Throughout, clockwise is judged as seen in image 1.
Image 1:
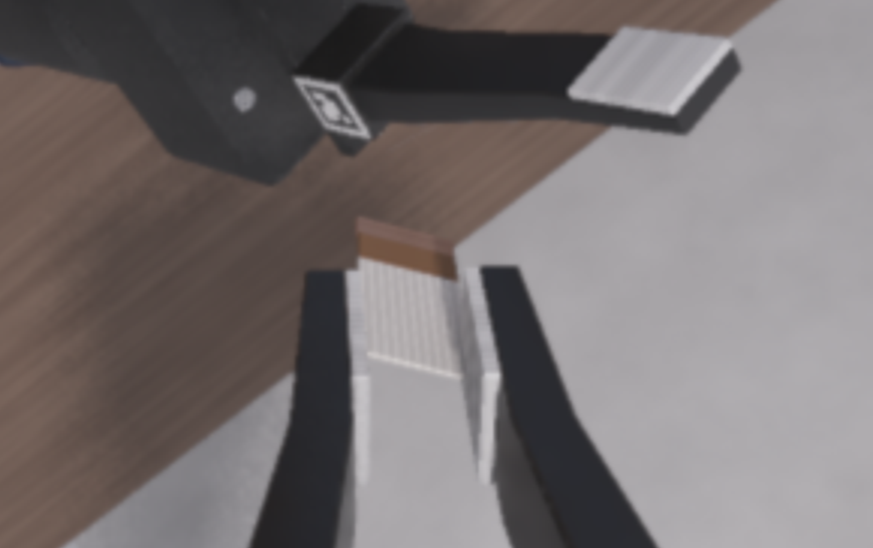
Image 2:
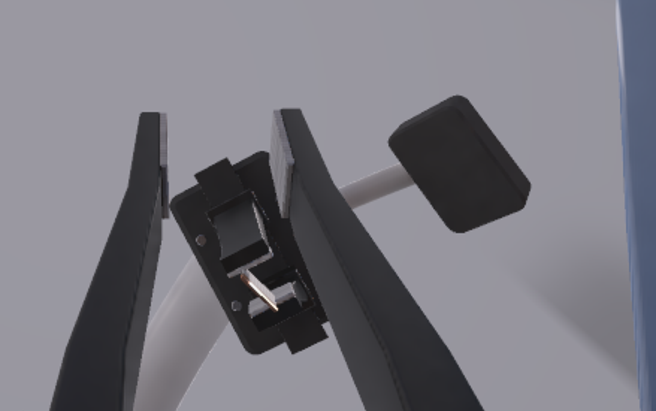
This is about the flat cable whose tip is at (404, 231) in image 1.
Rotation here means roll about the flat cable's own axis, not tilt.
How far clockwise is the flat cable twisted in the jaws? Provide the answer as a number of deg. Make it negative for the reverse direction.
18
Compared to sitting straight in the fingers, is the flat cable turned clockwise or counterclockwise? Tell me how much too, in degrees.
Clockwise, 18 degrees
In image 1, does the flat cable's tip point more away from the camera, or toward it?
Away
